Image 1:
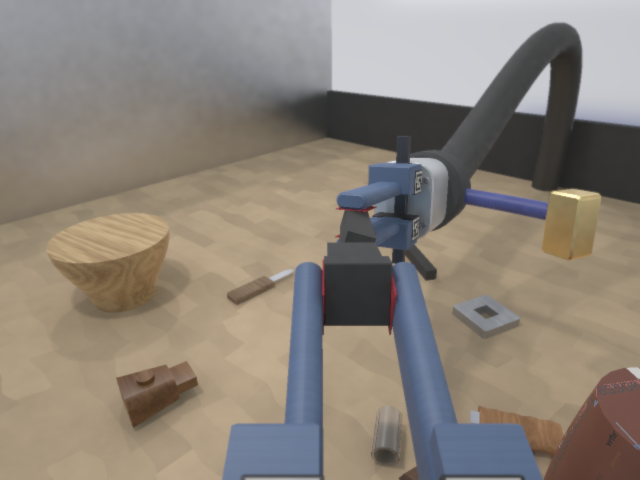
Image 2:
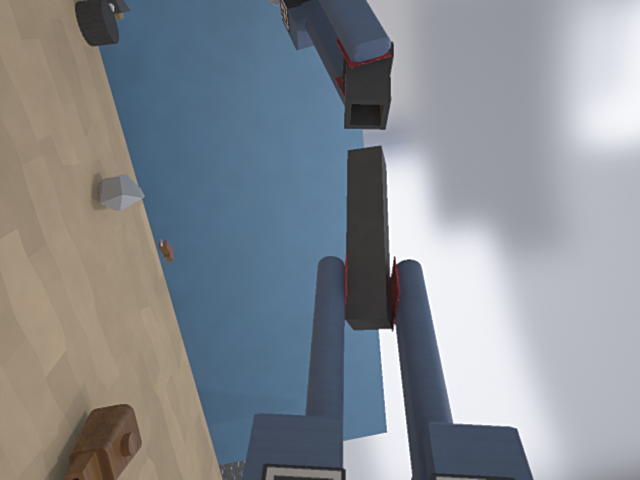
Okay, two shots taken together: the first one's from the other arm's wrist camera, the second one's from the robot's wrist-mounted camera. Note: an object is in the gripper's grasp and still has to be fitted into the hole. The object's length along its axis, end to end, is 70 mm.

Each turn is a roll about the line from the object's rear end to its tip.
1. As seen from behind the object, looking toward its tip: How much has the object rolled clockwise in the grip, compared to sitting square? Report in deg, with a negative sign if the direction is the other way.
-15.1

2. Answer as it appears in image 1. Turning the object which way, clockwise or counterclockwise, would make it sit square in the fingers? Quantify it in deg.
counterclockwise, 15.1°

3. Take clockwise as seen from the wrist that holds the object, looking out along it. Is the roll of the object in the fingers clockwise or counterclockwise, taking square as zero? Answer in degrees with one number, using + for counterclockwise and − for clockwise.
15.1

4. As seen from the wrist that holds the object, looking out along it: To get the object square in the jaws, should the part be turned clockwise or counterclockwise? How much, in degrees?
clockwise, 15.1°
